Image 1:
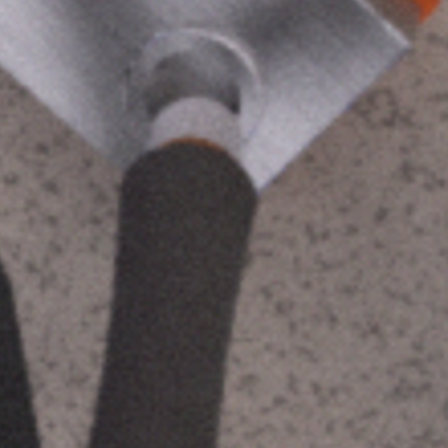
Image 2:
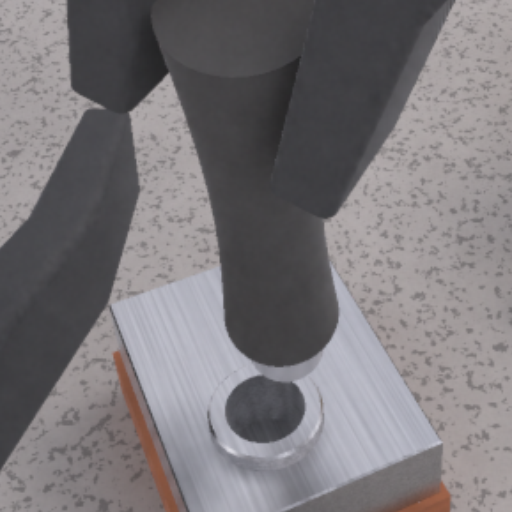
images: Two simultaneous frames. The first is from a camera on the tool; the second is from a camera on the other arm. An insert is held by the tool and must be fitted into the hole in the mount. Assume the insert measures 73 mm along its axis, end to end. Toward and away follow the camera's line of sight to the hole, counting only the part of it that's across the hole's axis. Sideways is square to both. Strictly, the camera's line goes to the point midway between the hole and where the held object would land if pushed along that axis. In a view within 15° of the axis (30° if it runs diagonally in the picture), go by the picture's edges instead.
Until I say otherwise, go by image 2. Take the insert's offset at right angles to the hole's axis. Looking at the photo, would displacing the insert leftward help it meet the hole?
Yes

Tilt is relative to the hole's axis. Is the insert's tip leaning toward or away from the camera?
It's leaning away from the camera.
